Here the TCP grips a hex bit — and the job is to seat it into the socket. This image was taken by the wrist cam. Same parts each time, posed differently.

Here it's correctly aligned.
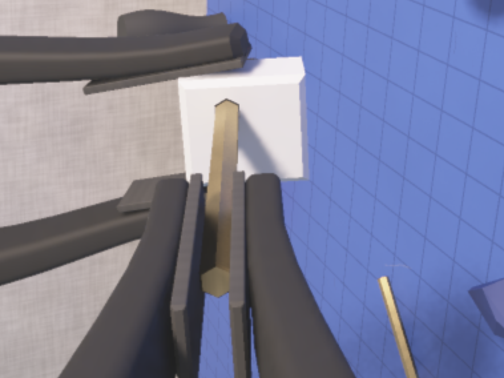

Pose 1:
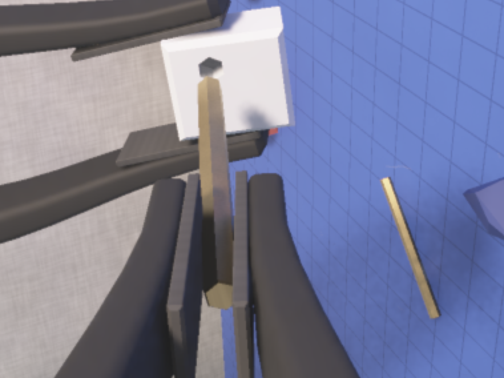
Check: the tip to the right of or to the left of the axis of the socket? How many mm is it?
left, 0.1 mm

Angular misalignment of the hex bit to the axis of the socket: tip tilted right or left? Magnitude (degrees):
left, 3°

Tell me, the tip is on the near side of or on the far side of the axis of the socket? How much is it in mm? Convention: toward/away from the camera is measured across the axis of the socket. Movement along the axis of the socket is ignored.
near side, 0.3 mm

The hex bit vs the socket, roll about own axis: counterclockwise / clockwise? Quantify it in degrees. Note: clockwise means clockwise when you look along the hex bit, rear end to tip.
counterclockwise, 5°

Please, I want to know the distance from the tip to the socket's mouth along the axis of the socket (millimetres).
10.4 mm

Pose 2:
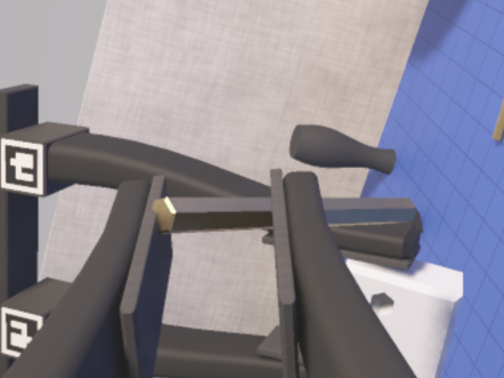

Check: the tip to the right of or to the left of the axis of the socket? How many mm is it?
right, 0.7 mm

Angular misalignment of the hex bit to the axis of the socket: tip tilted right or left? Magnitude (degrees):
right, 29°

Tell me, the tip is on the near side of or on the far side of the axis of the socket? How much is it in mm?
near side, 33.1 mm

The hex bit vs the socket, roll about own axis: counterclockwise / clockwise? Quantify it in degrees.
0°

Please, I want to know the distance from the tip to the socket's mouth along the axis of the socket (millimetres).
20.9 mm

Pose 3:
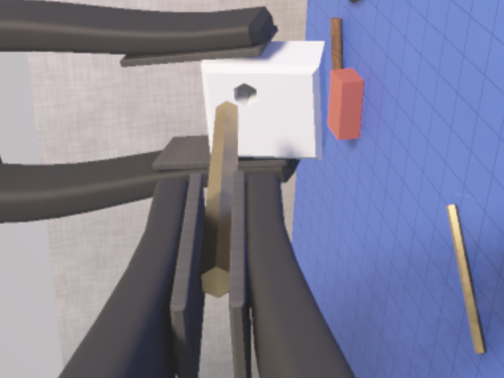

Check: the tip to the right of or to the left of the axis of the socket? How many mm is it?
left, 2.6 mm

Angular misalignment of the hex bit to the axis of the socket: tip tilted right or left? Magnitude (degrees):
left, 6°

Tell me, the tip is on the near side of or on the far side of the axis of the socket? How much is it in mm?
near side, 2.2 mm

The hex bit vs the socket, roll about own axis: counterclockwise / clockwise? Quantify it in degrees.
0°

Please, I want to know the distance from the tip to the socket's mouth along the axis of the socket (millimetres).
14.4 mm

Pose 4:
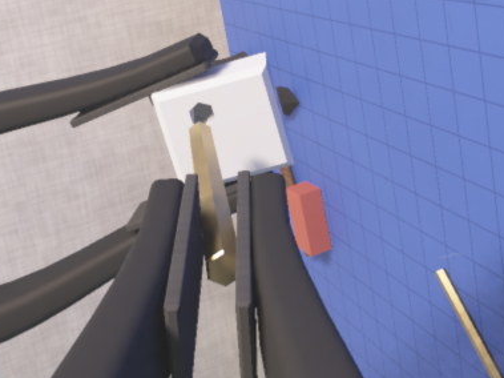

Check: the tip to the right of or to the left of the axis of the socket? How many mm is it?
right, 0.6 mm

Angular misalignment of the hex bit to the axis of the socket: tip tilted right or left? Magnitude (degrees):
left, 6°

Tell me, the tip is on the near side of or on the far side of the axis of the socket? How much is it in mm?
far side, 1.1 mm

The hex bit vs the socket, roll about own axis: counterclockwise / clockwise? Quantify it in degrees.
clockwise, 13°

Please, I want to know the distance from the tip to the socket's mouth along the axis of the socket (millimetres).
11.6 mm

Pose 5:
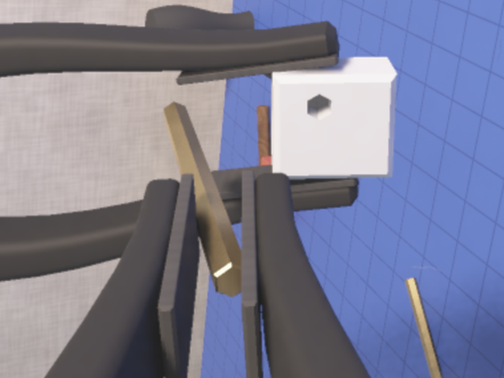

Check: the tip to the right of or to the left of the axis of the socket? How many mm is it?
left, 34.4 mm

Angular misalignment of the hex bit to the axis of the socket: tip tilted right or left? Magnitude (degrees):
left, 11°

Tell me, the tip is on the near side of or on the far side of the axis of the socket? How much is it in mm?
near side, 1.1 mm

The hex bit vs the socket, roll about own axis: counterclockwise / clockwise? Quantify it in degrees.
counterclockwise, 3°

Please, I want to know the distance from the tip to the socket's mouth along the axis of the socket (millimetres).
6.0 mm

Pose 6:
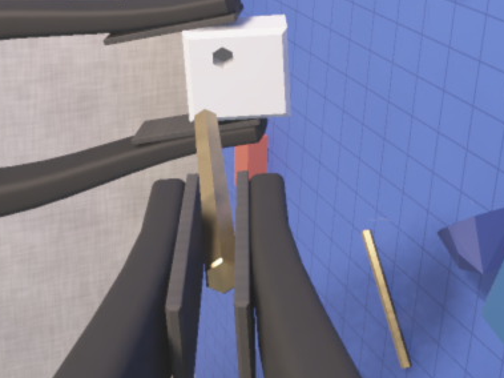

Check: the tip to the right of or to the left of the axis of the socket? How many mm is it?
left, 2.7 mm

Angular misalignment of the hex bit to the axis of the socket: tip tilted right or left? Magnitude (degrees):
left, 4°

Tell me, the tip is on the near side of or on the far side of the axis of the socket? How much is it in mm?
far side, 2.6 mm

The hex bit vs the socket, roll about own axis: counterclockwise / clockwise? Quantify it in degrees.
0°

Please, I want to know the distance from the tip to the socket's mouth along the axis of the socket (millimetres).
43.5 mm

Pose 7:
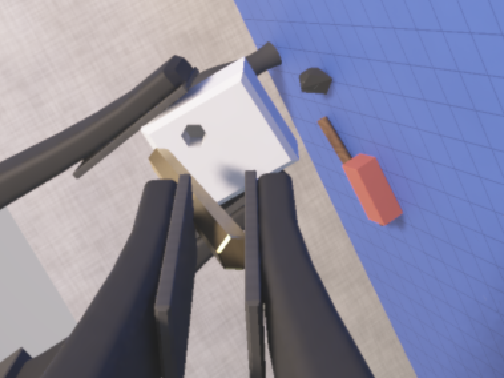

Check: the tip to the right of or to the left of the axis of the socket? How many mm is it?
left, 6.2 mm

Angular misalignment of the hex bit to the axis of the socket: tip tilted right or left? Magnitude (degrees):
left, 12°

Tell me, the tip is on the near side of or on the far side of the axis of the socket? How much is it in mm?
far side, 4.1 mm

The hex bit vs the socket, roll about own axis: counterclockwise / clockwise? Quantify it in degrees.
clockwise, 10°

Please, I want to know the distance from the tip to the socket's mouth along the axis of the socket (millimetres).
10.6 mm
